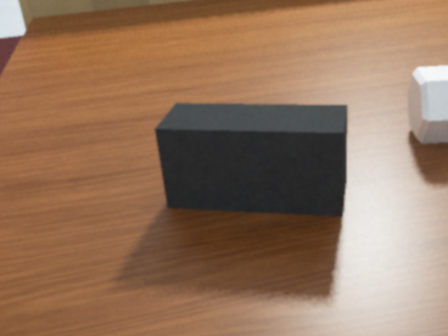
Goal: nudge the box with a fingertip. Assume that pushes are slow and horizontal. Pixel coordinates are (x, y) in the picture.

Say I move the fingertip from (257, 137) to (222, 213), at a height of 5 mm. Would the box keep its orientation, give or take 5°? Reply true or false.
false
